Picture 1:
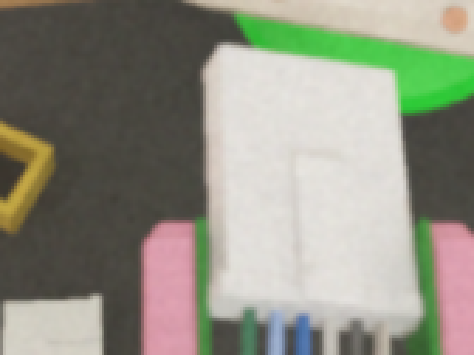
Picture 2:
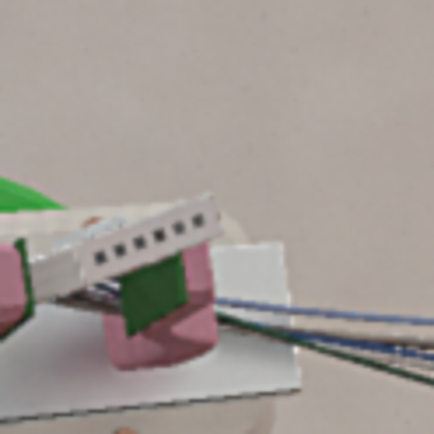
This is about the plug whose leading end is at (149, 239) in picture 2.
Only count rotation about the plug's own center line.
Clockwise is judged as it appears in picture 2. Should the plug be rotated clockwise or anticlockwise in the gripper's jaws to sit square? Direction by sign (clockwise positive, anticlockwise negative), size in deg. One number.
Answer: 15
